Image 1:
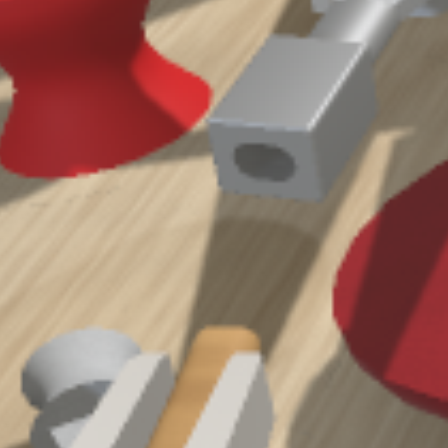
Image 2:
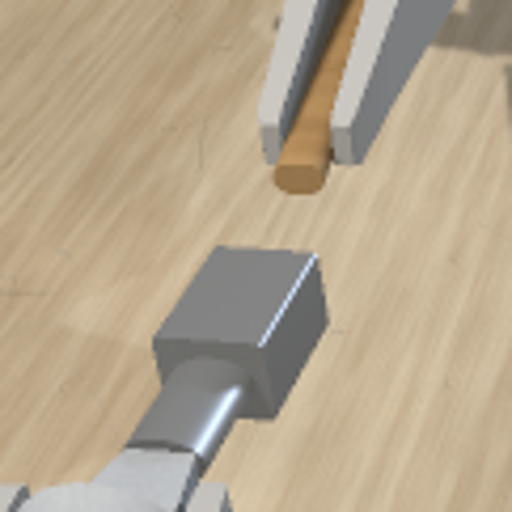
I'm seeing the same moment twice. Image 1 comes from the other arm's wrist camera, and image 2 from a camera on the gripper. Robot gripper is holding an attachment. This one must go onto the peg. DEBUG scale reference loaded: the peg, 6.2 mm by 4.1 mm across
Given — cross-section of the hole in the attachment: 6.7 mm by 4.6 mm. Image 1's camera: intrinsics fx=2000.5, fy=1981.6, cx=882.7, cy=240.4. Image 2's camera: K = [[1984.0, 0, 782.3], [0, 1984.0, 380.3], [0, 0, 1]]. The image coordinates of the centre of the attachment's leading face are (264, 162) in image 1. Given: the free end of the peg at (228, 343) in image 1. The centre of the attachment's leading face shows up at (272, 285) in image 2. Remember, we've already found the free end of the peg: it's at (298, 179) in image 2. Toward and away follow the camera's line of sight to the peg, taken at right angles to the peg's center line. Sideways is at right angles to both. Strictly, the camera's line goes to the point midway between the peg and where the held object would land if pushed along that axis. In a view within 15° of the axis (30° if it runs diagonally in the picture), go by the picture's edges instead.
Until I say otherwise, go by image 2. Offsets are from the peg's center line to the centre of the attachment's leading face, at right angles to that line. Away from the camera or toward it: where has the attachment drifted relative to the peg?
Toward it

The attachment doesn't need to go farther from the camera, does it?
Yes, it does.

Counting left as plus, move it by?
1.4 mm

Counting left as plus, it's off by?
-1.4 mm

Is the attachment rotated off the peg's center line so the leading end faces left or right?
Right

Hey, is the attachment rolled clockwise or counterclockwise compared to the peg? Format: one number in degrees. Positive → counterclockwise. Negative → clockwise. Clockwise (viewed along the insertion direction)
2

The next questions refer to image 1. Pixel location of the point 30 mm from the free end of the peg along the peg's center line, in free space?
(303, 167)

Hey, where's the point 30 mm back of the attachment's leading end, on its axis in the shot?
(361, 19)

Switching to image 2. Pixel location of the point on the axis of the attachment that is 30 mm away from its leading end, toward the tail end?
(166, 456)

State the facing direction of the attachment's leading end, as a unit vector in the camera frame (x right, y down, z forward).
[0.13, -0.58, 0.80]

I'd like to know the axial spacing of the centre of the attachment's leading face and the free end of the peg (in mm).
26.7 mm

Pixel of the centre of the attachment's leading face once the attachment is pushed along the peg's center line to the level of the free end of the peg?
(319, 158)

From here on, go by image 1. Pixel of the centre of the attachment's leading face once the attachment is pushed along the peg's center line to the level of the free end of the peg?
(192, 320)

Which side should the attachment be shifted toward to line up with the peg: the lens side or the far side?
the far side

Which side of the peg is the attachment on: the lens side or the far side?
the lens side
